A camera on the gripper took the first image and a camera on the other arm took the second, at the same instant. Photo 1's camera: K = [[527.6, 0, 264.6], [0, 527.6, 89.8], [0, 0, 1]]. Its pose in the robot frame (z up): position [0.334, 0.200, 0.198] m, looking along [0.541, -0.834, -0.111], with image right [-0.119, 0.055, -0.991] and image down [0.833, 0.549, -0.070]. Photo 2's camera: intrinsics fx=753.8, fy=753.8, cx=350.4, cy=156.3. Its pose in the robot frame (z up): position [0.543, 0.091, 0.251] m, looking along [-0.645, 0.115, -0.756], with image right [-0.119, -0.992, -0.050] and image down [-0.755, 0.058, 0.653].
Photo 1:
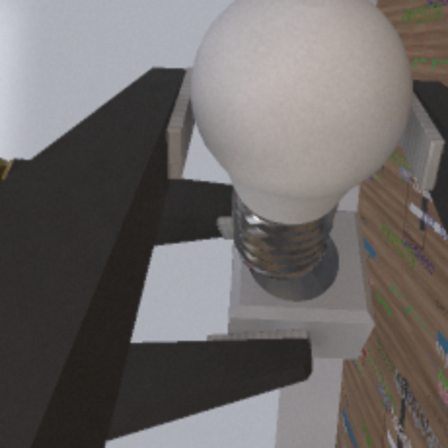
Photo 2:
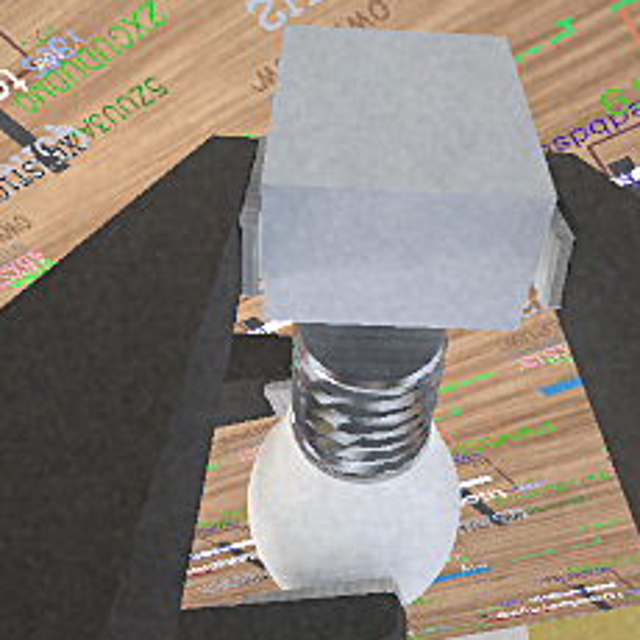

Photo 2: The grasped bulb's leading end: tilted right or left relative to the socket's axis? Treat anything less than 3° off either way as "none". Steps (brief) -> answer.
Leading end at x=371, y=322
50 mm back along its center line: x=355, y=486
If it were straight, that would be at x=352, y=480
The difference has a component of 3.2 px right
At about 4.93 px/mm, that's 3.2 / 4.93 = 0.6 mm
Its rear end leans asin(0.6 / 50) = 1° that way, so its leading end points left
Final answer: none
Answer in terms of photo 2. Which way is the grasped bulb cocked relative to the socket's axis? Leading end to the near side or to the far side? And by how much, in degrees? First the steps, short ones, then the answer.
Leading end at x=371, y=322
50 mm back along its center line: x=355, y=486
If it were straight, that would be at x=352, y=480
The difference has a component of 5.6 px to the near side
At about 4.72 px/mm, that's 5.6 / 4.72 = 1.2 mm
Its rear end leans asin(1.2 / 50) = 1° that way, so its leading end points to the far side
Final answer: Far side, 1°
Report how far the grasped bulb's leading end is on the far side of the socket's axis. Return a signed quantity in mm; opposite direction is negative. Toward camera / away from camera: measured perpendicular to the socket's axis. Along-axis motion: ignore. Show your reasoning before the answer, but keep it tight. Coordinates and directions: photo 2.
Photo 2: leading end at x=371, y=322, socket at x=383, y=249
Photo 1: leading end at x=279, y=236, socket at x=293, y=256
Let g be the gap along the axis, d the offset away from photo 2's camera, and s the offset to the right in photo 2
s ≈ -0.6 mm
In photo 2 it looks 11.9 mm out along the axis: 0.71 g - 0.71 d = 11.9
In photo 1 it looks -4.6 mm across the axis (right is positive): 0.94 d - 0.34 s = -4.6
Solving: g = 11.6 mm, d = -5.1 mm
Final answer: -5.1
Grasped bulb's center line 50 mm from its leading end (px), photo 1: x=298, y=103
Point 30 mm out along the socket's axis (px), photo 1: x=307, y=193
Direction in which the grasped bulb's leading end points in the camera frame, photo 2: [0.05, -0.80, -0.60]
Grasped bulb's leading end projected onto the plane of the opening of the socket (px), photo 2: x=376, y=272
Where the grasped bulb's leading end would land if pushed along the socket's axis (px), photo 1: x=275, y=259
